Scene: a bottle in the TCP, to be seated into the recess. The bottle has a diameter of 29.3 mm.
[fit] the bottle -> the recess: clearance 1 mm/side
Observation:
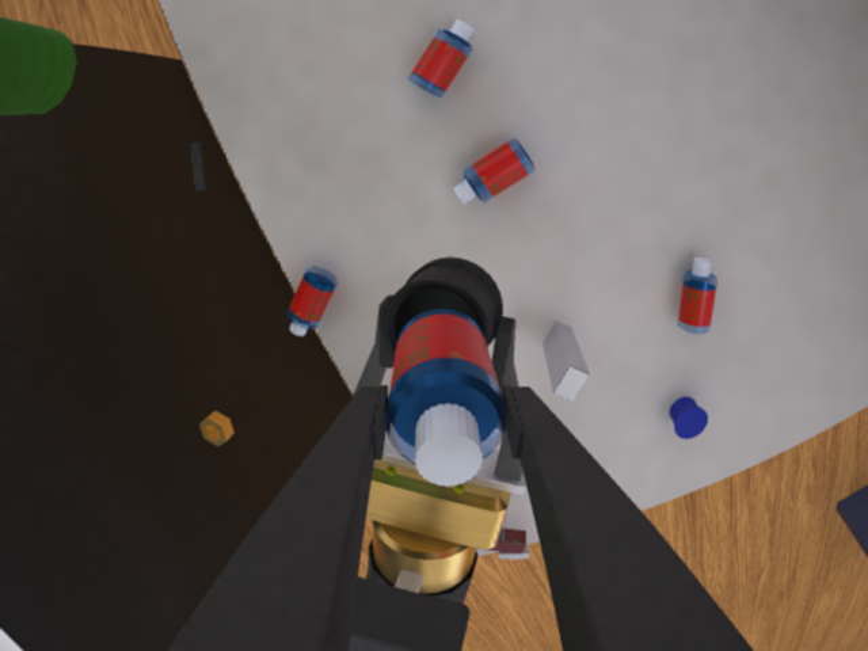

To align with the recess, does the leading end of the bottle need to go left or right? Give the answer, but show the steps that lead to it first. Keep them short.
Leading end at [441, 348], recess at [434, 332]
Gap along the axis ≈ 10.3 mm
Pushed straight in, it lands at [448, 337]
Its miss has a component of 14.1 px right
Scale that way ≈ 2.79 px/mm
Offset = 14.1 / 2.79 = 5.1 mm
Answer: left
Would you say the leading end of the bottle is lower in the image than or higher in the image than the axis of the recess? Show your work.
Leading end at [441, 348], recess at [434, 332]
Gap along the axis ≈ 10.3 mm
Pushed straight in, it lands at [448, 337]
Its miss has a component of 3.8 px down in the image
Scale that way ≈ 2.66 px/mm
Offset = 3.8 / 2.66 = 1.4 mm
Answer: lower
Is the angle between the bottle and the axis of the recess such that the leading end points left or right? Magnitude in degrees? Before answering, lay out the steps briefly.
Leading end at [441, 348]
50 mm back along its center line: [447, 437]
If it were straight, that would be at [390, 429]
The difference has a component of 55.5 px right
At about 4.18 px/mm, that's 55.5 / 4.18 = 13.3 mm
Its rear end leans asin(13.3 / 50) = 15° that way, so its leading end points left
Answer: left, 15°
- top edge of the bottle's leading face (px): [441, 312]
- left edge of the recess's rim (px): [392, 328]
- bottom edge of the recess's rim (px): [434, 372]
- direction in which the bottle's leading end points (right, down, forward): [0.00, -0.36, 0.93]
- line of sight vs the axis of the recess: 25°
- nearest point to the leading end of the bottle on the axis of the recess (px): [426, 343]
